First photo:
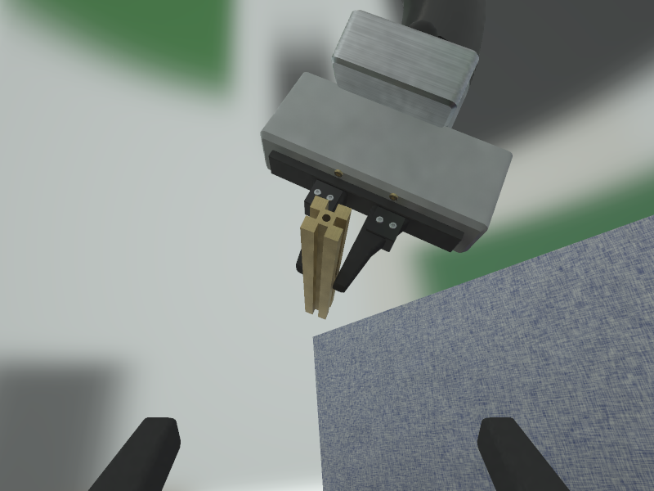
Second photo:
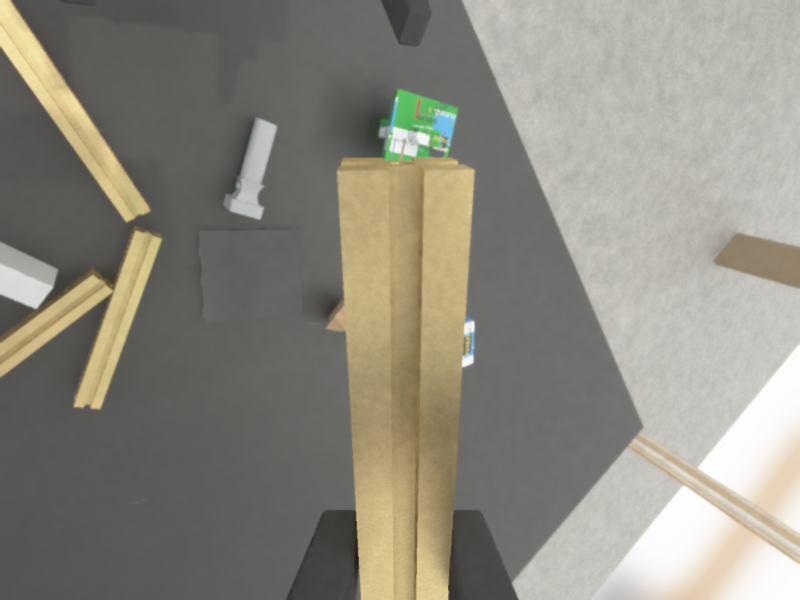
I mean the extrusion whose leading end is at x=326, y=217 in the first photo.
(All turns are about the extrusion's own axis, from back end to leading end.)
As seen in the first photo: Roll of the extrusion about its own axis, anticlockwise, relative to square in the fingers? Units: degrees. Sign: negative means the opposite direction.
+4
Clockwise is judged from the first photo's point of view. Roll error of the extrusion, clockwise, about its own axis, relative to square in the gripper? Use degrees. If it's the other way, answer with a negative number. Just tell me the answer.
-4
